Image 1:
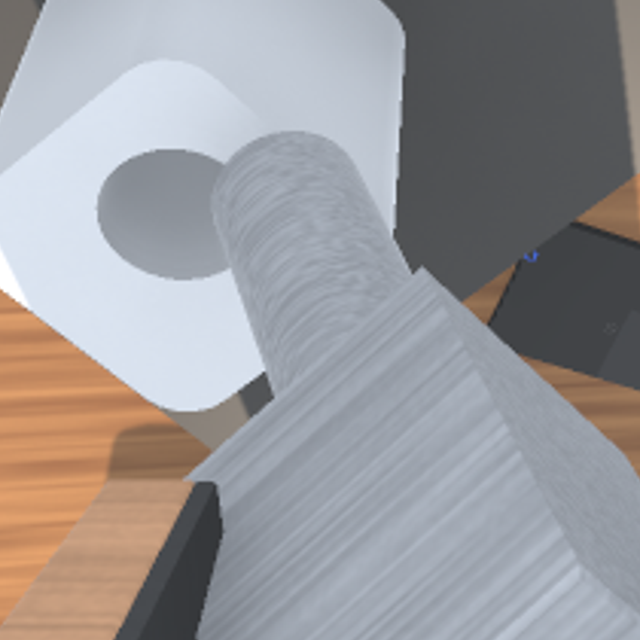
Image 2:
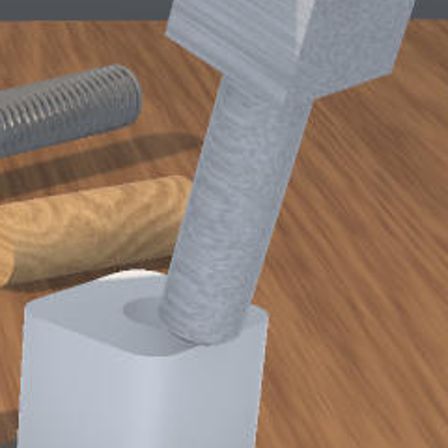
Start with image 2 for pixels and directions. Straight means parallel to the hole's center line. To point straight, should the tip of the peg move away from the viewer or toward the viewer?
toward
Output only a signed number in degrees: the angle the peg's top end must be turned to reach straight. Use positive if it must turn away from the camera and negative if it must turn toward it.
13.4
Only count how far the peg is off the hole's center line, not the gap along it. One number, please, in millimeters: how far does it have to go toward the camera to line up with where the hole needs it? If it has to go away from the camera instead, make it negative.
-10.4 mm
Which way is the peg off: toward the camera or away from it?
Toward the camera, 10.4 mm.
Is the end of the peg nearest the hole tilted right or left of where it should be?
left
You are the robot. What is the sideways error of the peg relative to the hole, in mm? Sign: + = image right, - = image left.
+5.7 mm
